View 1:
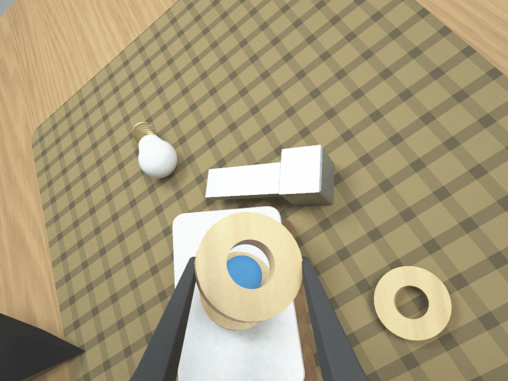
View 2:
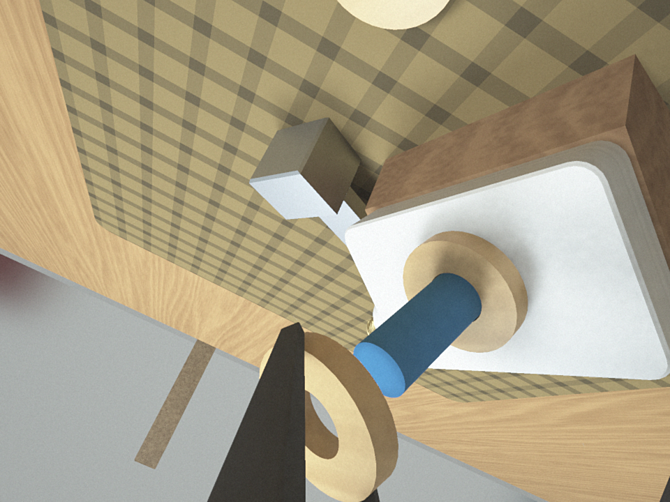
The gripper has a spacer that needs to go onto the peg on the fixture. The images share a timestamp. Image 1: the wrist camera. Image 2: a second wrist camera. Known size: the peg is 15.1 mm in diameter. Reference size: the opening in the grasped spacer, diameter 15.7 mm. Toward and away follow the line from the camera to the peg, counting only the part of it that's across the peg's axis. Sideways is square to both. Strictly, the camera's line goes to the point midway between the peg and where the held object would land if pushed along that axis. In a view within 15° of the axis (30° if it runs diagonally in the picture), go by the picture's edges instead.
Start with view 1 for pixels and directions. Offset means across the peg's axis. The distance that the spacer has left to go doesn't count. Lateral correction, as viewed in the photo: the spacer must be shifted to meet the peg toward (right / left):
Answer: Left
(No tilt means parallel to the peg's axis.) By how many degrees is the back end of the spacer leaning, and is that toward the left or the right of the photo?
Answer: 8.5°, toward the right.
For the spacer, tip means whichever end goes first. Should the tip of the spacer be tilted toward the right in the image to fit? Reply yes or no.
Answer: yes
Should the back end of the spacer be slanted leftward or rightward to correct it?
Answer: It should be slanted leftward.
